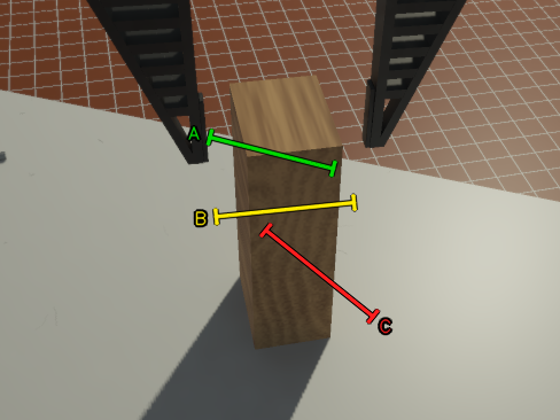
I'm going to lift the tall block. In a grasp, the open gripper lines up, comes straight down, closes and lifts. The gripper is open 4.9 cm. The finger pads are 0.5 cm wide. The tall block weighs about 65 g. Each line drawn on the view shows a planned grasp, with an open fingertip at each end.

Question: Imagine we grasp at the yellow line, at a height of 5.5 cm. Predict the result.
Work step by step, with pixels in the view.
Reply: Open fingertips: (216, 216) and (354, 202)
Way in: clear.
The fingers overlap it by 4.0 cm from their tips.
Width at the pads: 2.9 cm
Once gripped, the pads press on it head-on.
Weight: about 65 g
Center of mass: (283, 220), 0.3 cm horizontally from the middle of where it's gripped
The pads can hold that.
Answer: It's held firmly, and lifts cleanly.
